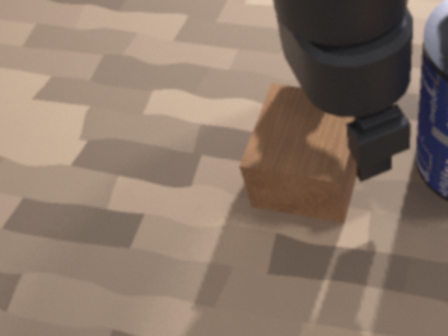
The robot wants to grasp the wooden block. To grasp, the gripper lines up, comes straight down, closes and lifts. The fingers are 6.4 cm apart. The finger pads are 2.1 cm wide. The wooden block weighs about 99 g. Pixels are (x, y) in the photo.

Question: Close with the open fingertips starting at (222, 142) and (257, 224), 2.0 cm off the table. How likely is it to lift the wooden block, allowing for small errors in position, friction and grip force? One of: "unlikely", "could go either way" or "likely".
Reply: unlikely
